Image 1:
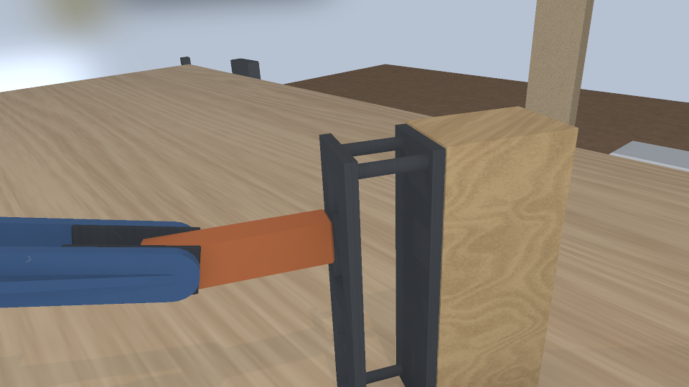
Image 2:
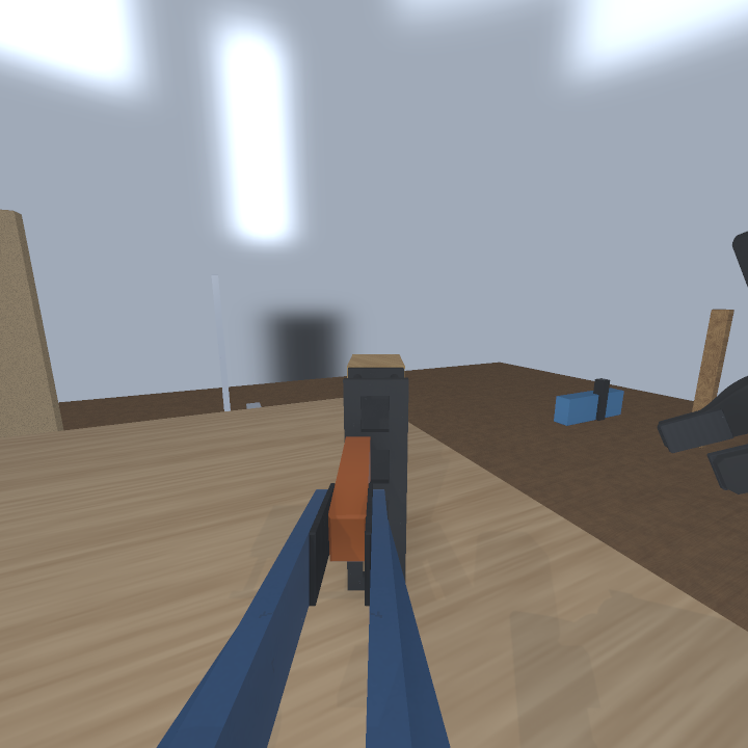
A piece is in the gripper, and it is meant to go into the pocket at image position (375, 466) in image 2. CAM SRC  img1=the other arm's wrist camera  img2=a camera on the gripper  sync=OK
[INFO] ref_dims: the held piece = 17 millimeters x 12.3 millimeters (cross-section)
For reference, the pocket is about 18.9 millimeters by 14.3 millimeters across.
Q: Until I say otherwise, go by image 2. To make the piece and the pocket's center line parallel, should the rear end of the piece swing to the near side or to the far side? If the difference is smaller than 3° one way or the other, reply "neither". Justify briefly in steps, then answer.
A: If it were straight, the piece would be seen about 25° from end-on
It's seen about 25° from end-on
Its rear end leans 25 - 25 = 0°
Answer: neither
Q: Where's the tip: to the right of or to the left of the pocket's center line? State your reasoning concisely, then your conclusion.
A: Tip at [358, 452], pocket at [375, 466]
Gap along the axis ≈ 0.2 mm
Pushed straight in, it lands at [358, 451]
Its miss has a component of 17.7 px left
Scale that way ≈ 1.94 px/mm
Offset = 17.7 / 1.94 = 9.1 mm
Answer: Left
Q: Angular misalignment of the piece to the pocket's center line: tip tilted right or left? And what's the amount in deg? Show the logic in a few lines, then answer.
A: Tip at [358, 452]
50 mm back along its center line: [351, 509]
If it were straight, that would be at [351, 509]
The difference has a component of 0.0 px left
At about 2.71 px/mm, that's 0.0 / 2.71 = 0.0 mm
Its rear end leans asin(0.0 / 50) = 0° that way
Answer: 0°
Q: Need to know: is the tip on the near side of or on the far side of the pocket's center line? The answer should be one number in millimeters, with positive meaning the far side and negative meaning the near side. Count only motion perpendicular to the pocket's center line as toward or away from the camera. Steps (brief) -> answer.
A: Image 2: tip at [358, 452], pocket at [375, 466]
Image 1: tip at [329, 235], pocket at [337, 265]
Let g be the gap along the axis, d the offset away from image 2's camera, and s the offset to the right in image 2
s ≈ -9.1 mm
In image 2 it looks -7.3 mm out along the axis: 0.45 g + 0.89 d + 0.05 s = -7.3
In image 1 it looks 0.7 mm out along the axis: 0.98 g + 0.12 d - 0.16 s = 0.7
Solving: g = 0.2 mm, d = -7.8 mm
Answer: -7.8
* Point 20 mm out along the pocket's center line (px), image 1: [284, 275]
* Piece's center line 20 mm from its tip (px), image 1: [277, 244]
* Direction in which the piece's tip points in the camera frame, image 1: [0.96, -0.16, 0.24]
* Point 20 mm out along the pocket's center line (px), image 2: [375, 487]
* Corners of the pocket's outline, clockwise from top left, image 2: [361, 449], [389, 449], [388, 483], [361, 483]
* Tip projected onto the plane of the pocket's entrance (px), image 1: [330, 235]
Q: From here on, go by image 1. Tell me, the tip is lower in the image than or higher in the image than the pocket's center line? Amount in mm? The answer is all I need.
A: 11.6 mm higher
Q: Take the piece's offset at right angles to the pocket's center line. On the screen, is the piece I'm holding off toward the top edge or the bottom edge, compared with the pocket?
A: top
